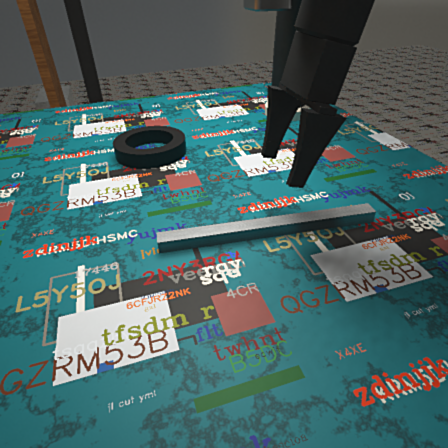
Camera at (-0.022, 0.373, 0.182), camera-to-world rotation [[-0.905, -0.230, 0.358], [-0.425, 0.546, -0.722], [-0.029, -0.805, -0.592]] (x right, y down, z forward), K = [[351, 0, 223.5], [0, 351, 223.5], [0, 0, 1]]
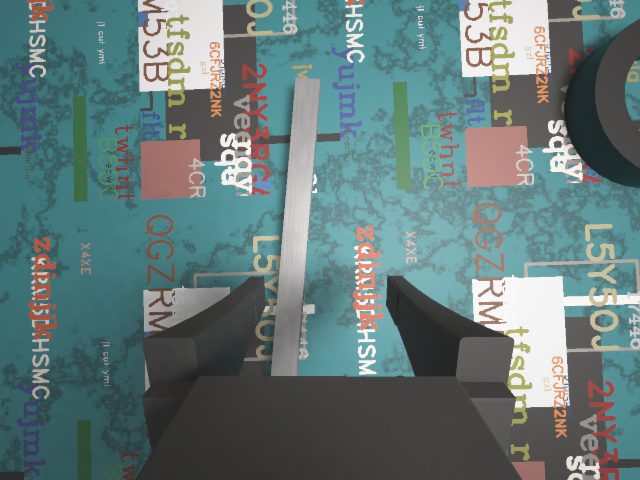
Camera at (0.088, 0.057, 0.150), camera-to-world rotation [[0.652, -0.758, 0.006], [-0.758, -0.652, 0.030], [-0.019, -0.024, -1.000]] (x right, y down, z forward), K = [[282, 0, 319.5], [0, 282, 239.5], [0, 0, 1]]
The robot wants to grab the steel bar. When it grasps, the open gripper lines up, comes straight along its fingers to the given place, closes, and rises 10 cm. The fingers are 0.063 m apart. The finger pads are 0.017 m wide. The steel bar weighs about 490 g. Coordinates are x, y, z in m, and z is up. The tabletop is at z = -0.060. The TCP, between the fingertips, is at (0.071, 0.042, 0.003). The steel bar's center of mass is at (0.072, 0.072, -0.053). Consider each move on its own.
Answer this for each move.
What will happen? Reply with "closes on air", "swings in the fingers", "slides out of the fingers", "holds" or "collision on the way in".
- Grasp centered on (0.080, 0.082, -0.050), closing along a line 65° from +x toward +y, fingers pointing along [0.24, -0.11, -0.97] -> collision on the way in
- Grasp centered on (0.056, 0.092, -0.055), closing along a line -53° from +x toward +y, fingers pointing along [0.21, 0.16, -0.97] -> collision on the way in
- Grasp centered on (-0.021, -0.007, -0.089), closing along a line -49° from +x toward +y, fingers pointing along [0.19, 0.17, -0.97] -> collision on the way in
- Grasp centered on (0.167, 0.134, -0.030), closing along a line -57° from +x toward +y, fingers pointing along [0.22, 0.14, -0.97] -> closes on air
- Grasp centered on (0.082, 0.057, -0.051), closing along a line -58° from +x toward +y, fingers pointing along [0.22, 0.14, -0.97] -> holds
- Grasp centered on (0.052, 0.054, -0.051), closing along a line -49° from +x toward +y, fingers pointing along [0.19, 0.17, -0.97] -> holds
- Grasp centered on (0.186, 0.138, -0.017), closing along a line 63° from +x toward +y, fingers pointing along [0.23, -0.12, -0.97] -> closes on air
